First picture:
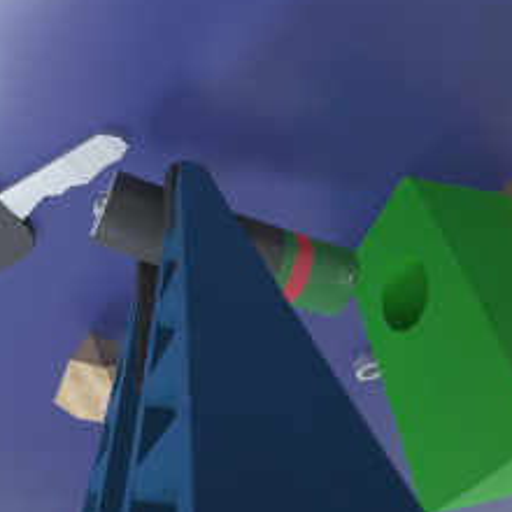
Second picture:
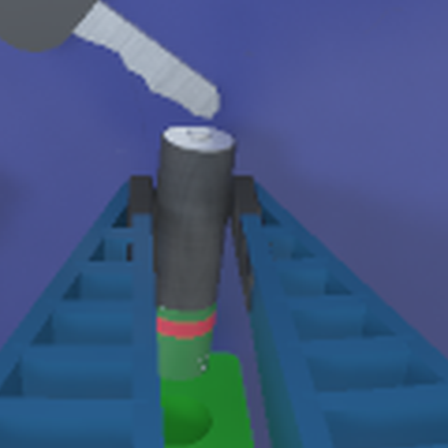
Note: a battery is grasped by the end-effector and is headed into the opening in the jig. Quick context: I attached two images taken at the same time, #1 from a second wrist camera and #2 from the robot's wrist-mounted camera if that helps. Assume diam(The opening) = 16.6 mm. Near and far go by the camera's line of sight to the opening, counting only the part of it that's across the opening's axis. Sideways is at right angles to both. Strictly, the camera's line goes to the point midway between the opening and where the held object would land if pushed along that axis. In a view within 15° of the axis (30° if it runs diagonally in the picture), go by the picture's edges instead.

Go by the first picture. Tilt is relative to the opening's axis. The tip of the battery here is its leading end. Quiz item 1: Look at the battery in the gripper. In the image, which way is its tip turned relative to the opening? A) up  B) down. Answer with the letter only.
B

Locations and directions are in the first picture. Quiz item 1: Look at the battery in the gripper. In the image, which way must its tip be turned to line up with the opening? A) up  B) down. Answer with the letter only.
A
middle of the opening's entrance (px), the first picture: (403, 293)
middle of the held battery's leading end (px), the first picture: (340, 282)
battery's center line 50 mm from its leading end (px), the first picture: (102, 204)
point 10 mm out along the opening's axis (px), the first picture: (364, 290)
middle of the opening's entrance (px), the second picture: (173, 420)
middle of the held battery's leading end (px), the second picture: (174, 362)
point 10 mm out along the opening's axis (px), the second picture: (174, 386)
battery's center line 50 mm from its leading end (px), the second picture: (199, 137)
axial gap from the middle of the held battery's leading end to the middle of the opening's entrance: 15.4 mm
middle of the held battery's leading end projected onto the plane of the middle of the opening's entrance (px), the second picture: (173, 415)
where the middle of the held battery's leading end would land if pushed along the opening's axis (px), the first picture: (401, 288)

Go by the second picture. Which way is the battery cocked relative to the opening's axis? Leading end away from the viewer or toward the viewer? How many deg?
toward, 6°

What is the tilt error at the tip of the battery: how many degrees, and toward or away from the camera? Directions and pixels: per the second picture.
6° toward the camera
